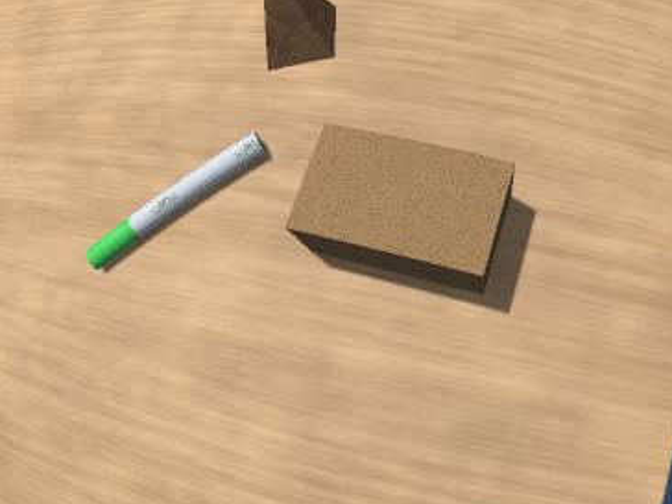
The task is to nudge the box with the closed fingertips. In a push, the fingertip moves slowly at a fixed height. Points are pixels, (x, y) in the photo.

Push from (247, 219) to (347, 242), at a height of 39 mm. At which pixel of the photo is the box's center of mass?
(404, 208)

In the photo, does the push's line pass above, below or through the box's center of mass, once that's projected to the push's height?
Below it

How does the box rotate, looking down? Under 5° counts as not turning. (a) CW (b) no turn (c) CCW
c
